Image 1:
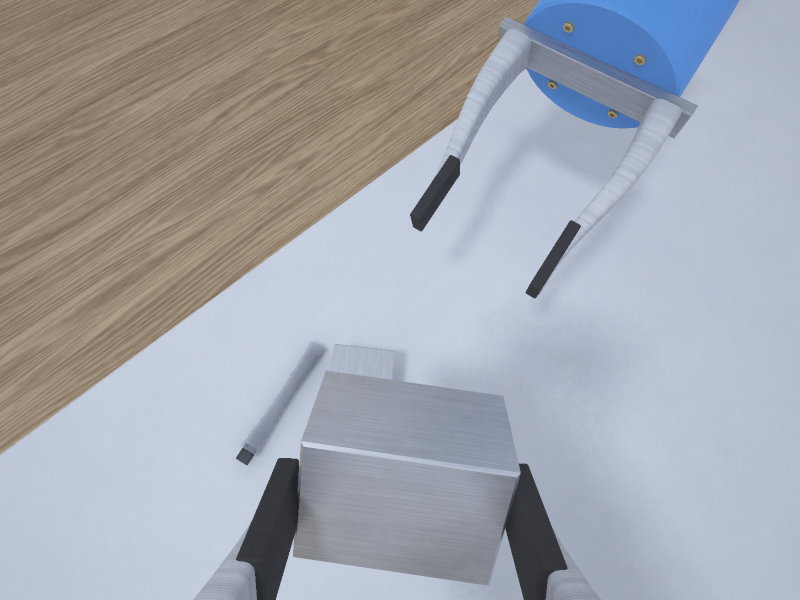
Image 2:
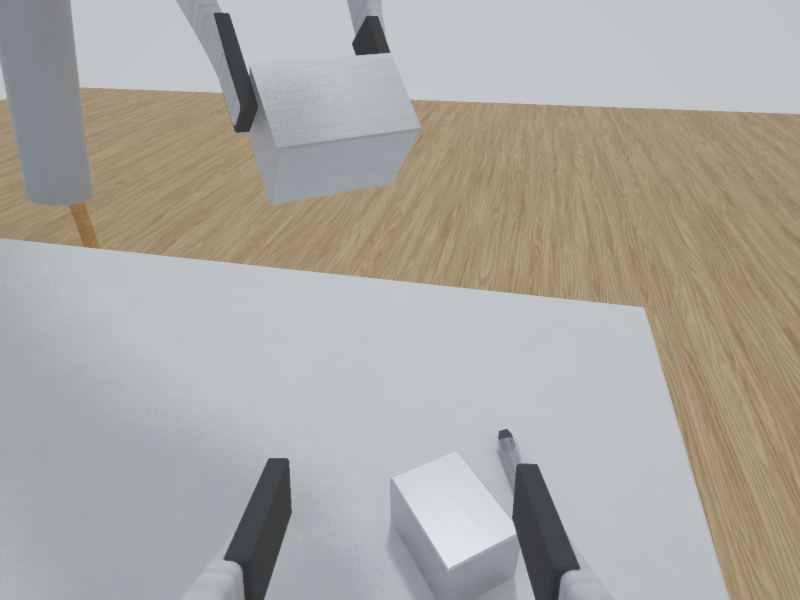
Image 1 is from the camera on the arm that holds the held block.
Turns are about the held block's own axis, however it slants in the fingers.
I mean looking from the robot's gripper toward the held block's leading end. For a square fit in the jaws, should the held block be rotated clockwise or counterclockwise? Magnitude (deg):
7° counterclockwise
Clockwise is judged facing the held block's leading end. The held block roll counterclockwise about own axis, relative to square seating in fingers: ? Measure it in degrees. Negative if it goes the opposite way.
7
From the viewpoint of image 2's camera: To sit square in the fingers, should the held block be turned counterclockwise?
No
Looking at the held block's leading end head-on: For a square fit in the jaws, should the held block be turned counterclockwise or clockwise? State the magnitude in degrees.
7° clockwise
